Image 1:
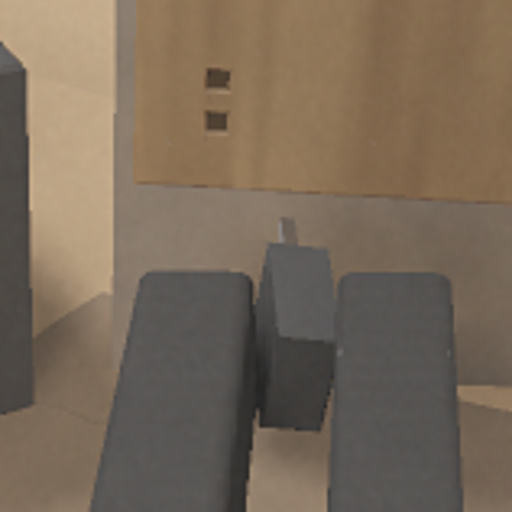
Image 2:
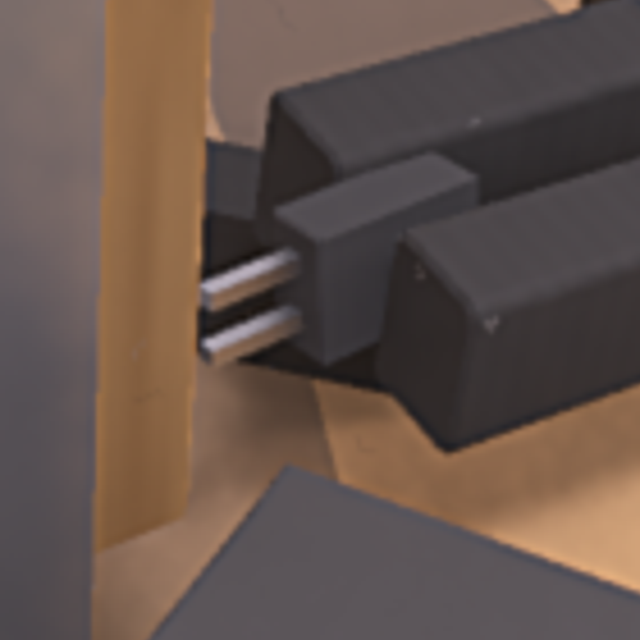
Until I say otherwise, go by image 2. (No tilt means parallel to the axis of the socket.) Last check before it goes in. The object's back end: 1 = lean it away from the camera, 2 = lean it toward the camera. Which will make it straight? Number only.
2
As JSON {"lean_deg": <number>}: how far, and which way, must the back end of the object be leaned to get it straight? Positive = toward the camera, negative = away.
{"lean_deg": 2.7}
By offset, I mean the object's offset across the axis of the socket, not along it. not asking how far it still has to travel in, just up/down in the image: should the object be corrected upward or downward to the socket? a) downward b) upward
b
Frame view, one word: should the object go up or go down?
up
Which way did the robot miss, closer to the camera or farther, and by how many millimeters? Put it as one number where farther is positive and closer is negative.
+12.4 mm
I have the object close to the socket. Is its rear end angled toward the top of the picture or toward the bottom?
Top
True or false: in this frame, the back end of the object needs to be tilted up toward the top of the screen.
False
